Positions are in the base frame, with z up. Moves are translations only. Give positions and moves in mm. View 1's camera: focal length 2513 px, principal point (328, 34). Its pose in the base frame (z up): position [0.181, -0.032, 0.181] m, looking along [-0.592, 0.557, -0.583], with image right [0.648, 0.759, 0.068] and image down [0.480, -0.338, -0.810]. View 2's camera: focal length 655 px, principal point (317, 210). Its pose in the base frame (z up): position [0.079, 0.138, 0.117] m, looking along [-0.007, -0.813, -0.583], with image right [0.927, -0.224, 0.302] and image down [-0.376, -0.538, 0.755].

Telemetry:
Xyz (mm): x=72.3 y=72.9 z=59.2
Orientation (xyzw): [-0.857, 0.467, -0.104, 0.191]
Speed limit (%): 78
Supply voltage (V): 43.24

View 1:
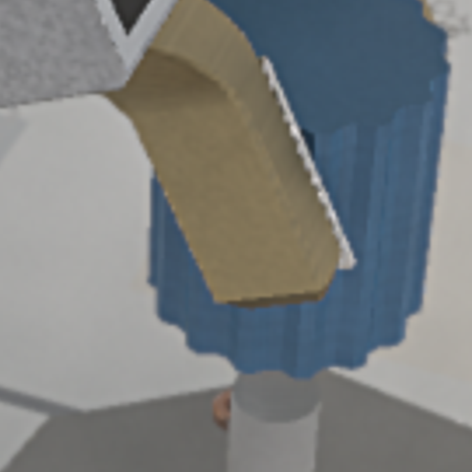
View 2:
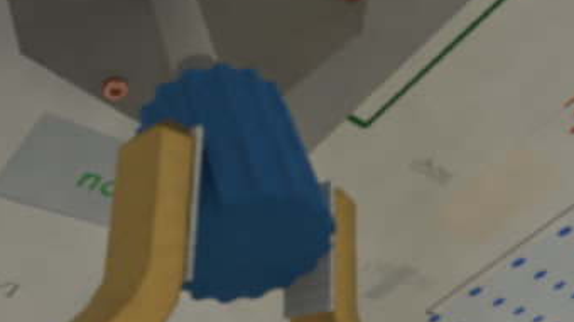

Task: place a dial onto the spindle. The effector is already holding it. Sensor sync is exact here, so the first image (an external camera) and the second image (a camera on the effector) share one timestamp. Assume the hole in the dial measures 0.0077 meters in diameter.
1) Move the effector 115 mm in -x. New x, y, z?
x=-42.7 y=72.9 z=59.2
